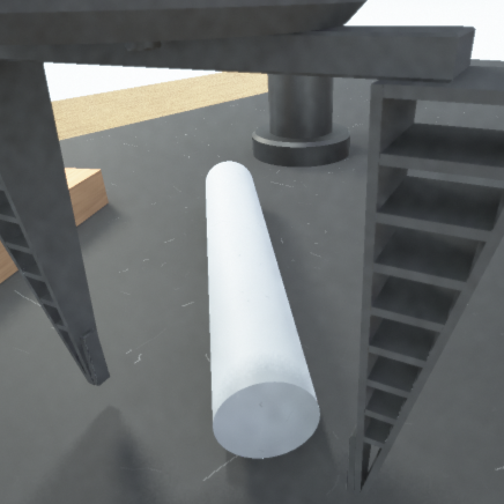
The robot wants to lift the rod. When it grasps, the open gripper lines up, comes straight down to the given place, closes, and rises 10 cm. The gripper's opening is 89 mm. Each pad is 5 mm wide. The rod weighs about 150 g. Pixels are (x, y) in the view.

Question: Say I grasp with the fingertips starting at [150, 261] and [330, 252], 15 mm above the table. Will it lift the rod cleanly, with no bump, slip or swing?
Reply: Yes
